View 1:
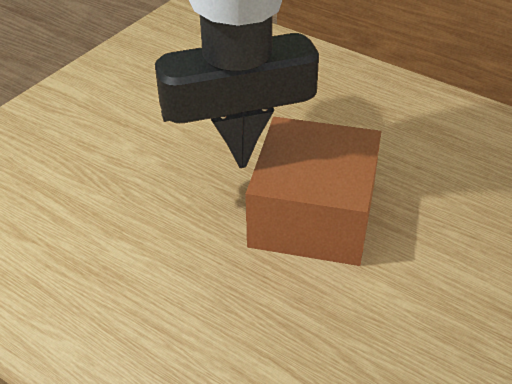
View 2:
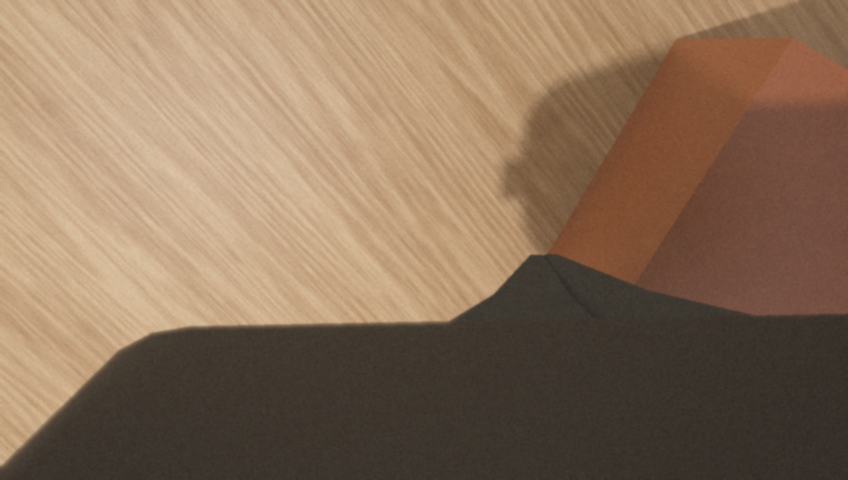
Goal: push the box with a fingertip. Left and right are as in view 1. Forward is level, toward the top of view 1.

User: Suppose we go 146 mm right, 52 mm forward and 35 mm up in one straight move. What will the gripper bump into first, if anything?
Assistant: The box
